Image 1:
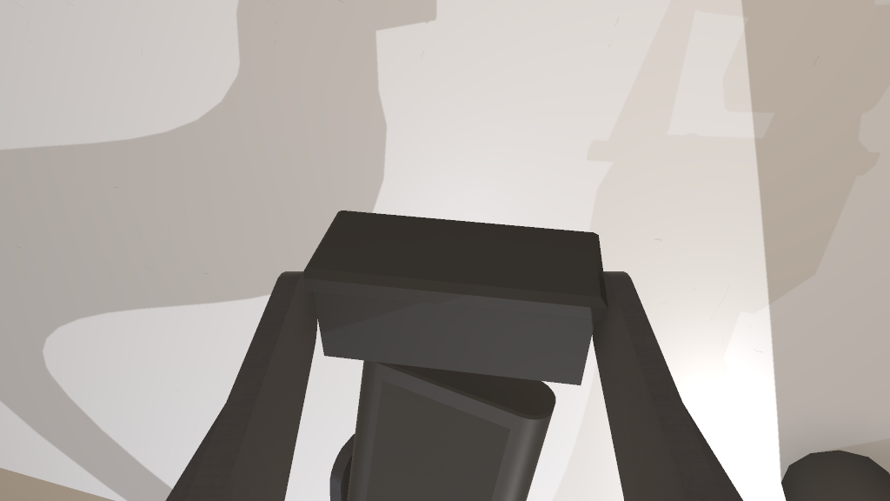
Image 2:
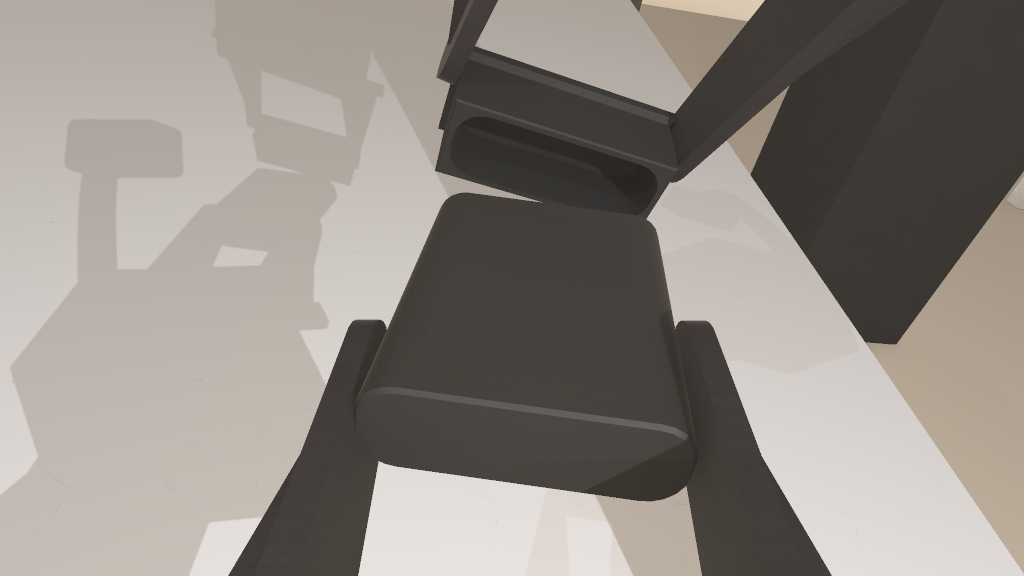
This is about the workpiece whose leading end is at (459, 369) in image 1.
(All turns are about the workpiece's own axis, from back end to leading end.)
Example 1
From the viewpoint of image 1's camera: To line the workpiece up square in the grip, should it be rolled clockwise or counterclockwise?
Clockwise

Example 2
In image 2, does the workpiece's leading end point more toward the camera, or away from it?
Away
